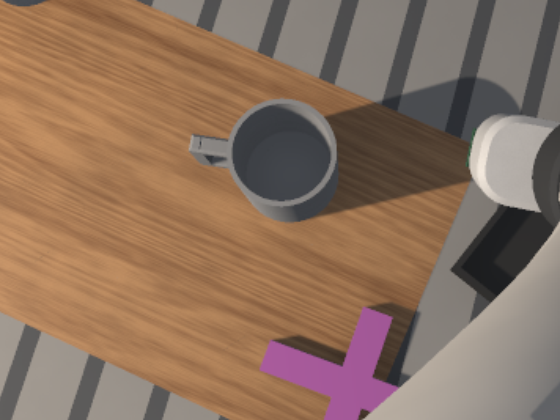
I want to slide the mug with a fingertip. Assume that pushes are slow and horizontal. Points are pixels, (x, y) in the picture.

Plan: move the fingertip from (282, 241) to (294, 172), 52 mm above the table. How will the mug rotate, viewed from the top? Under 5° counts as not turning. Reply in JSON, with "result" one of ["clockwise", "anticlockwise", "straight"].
{"result": "anticlockwise"}

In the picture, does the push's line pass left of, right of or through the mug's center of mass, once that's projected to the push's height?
Right of it

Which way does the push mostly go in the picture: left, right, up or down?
up
